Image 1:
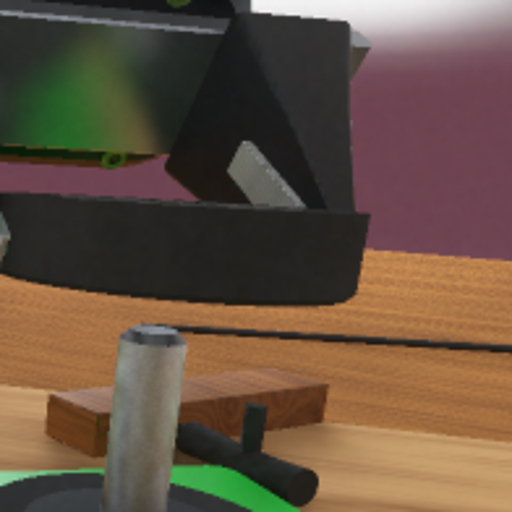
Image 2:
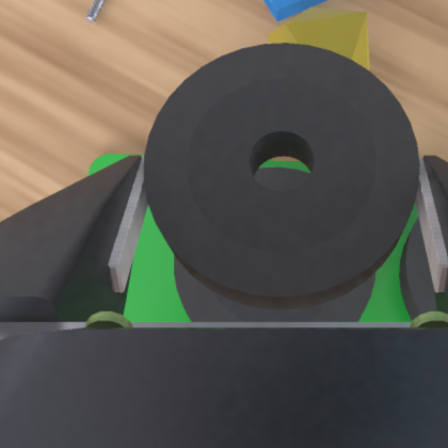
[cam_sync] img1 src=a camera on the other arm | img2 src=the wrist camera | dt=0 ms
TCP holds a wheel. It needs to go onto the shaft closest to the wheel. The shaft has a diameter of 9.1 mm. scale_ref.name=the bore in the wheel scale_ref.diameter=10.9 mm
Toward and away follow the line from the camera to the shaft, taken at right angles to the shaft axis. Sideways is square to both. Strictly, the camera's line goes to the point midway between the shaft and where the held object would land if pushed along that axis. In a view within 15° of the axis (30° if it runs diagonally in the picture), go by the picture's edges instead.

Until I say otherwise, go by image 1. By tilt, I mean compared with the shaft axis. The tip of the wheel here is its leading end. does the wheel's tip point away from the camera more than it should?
no
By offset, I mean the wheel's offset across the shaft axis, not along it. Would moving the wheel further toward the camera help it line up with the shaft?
No
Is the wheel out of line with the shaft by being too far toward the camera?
Yes
